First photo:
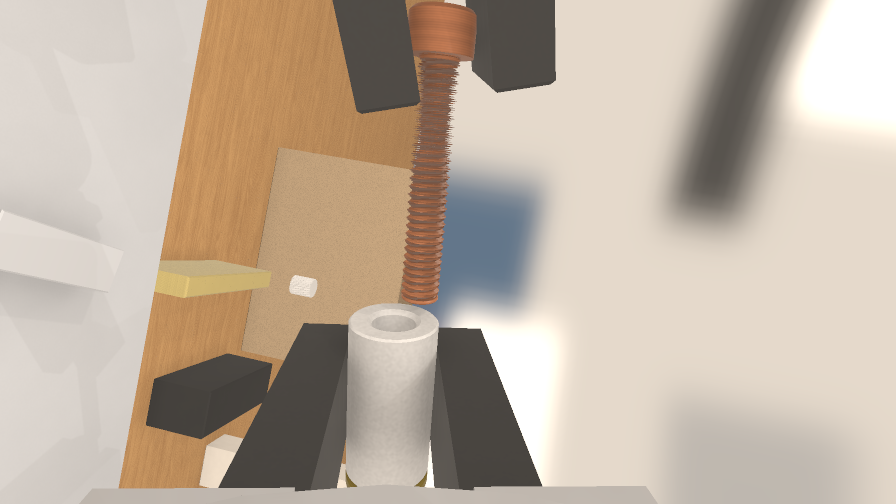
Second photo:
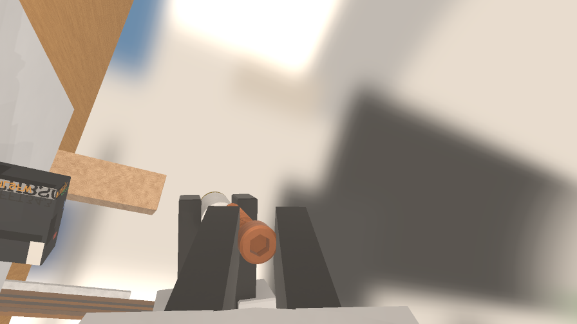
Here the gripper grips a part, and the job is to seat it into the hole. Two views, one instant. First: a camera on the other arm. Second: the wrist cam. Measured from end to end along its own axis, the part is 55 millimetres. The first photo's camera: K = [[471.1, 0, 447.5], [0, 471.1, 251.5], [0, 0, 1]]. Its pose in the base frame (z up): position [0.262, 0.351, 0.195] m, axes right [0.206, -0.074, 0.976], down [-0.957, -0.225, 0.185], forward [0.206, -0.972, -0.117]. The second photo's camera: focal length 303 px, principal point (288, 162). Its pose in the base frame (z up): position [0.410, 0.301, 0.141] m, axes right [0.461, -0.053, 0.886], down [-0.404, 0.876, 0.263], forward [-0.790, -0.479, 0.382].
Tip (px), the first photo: (419, 298)
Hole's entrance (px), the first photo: (394, 319)
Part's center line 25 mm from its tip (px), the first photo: (429, 179)
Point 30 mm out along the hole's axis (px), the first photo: (401, 168)
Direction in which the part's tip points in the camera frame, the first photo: [-0.09, 0.96, 0.27]
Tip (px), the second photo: (231, 210)
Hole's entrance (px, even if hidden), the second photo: (220, 220)
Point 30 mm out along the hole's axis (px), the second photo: (228, 238)
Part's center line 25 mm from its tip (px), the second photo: (241, 223)
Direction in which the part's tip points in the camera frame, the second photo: [-0.33, -0.04, 0.94]
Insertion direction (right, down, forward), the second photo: [-0.32, -0.05, 0.95]
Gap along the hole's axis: 2.8 mm
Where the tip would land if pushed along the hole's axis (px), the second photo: (231, 209)
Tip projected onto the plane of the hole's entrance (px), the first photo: (418, 310)
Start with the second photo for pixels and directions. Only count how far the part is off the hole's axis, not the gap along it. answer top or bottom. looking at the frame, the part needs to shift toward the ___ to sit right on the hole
bottom
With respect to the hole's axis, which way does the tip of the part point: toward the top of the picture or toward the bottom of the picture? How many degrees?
0°
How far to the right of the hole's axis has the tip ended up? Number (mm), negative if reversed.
5.2
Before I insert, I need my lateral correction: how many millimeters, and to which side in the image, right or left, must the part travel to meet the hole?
5.2 mm, left
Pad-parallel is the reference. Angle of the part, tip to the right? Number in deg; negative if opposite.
-14
